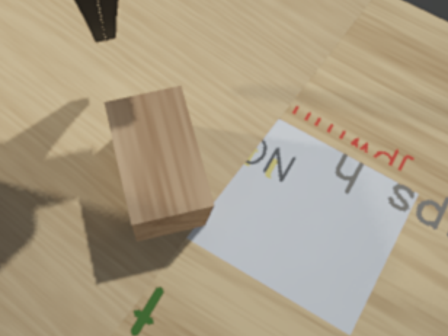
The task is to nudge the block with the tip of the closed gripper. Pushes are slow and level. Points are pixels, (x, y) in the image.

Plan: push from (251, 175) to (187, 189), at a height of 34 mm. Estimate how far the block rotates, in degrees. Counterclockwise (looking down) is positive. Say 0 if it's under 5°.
-19

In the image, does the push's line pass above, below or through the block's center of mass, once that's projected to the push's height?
Below it

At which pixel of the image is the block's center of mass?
(157, 167)

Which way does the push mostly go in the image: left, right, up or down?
left
